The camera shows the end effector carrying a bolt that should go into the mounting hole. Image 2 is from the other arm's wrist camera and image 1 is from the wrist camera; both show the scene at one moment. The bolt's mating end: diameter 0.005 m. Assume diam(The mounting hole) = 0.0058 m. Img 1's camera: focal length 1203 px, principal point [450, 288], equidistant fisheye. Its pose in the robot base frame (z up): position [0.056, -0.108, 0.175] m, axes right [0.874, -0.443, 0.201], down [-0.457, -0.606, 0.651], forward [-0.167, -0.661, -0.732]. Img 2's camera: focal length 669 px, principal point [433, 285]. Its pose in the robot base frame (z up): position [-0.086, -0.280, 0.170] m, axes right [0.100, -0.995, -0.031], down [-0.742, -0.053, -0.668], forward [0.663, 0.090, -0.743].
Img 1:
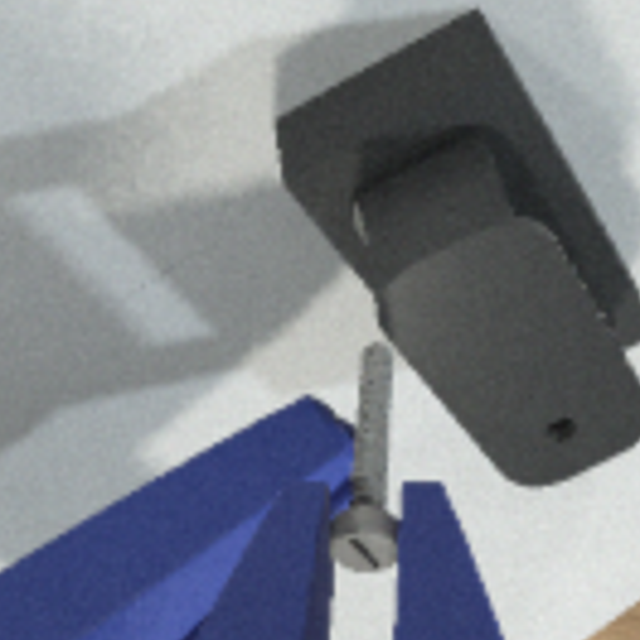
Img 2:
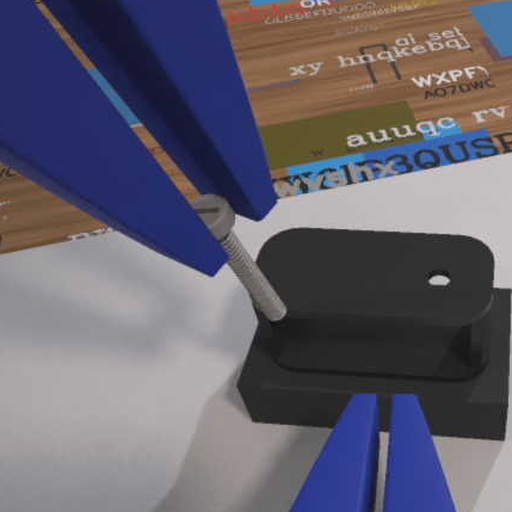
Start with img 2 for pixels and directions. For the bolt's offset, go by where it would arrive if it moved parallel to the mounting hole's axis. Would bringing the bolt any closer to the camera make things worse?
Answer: Yes
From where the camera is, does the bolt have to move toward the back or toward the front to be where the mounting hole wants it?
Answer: back
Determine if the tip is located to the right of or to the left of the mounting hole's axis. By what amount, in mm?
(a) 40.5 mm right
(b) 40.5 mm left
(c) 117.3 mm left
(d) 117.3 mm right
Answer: b
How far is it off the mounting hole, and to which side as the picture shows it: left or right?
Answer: 40.5 mm to the left
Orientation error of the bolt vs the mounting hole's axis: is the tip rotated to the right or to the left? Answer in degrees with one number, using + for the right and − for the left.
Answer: 10
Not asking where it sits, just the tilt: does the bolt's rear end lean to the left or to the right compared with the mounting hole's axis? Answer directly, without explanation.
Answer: Left
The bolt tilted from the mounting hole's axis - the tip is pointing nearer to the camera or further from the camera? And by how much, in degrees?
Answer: 7° further
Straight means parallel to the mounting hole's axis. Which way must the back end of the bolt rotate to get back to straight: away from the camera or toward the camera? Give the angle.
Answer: Away from the camera, 7°
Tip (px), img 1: [378, 353]
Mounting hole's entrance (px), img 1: [562, 430]
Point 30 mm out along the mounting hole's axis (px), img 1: [612, 569]
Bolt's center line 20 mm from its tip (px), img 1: [371, 449]
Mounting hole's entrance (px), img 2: [439, 277]
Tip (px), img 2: [277, 312]
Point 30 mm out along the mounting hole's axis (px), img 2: [435, 184]
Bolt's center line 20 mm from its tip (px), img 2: [242, 265]
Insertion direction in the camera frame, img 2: [0.03, 0.67, 0.74]
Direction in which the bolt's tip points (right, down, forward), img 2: [0.18, 0.54, 0.82]
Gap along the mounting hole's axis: 1.5 mm
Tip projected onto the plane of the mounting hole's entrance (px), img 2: [278, 316]
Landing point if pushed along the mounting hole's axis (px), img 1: [376, 346]
